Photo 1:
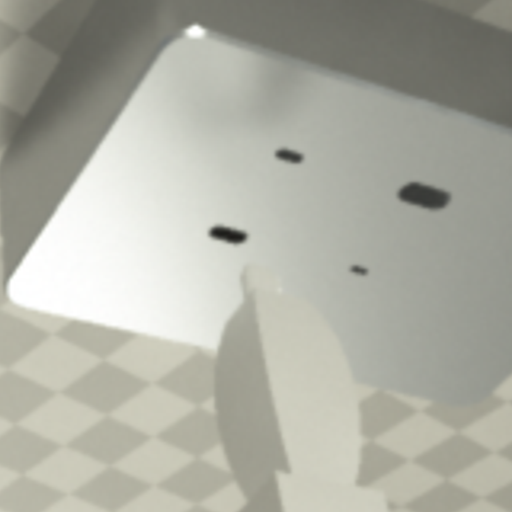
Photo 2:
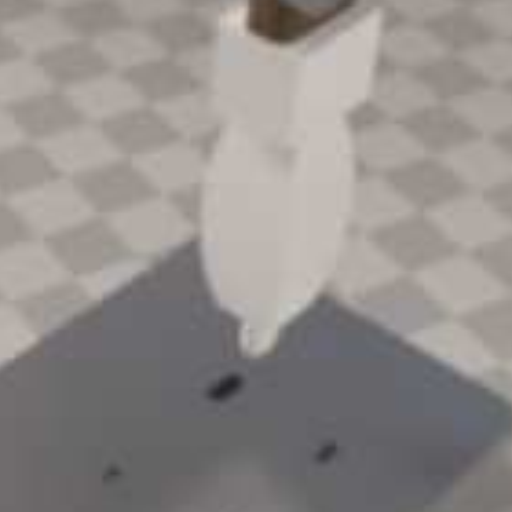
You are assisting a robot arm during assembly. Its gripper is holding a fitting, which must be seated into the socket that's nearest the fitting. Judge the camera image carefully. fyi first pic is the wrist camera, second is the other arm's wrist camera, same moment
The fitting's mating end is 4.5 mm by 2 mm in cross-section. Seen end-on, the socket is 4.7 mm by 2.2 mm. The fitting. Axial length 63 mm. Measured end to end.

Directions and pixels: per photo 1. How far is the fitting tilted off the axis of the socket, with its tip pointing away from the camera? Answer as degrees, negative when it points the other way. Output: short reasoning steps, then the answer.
Tip at (257, 269)
20 mm back along its center line: (289, 425)
If it were straight, that would be at (289, 425)
The difference has a component of 0.1 px nearer to the camera
At about 5.76 px/mm, that's 0.1 / 5.76 = 0.0 mm
Its rear end leans asin(0.0 / 20) = 0° that way
Answer: 0
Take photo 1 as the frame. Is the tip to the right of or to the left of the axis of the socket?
right
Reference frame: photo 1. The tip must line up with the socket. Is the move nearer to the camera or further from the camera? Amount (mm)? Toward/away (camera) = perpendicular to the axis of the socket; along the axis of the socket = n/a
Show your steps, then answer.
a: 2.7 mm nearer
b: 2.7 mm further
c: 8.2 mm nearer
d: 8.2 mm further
Photo 1: tip at (257, 269), socket at (228, 234)
Photo 2: tip at (258, 348), socket at (225, 387)
Let g be the gap along the axis, d the offset away from photo 1's camera, and s the offset to the right in photo 1
s ≈ 2.3 mm
In photo 1 it looks 4.2 mm out along the axis: 0.75 g + 0.66 d - 0.01 s = 4.2
In photo 2 it looks 2.8 mm across the axis (right is positive): -1.0 d + 0.03 s = 2.8
Solving: g = 8.0 mm, d = -2.7 mm
Answer: b
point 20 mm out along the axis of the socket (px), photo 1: (256, 379)
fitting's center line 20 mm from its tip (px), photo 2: (279, 187)
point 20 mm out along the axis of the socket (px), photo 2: (242, 237)
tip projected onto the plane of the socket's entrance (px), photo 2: (251, 405)
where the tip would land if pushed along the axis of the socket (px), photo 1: (245, 214)
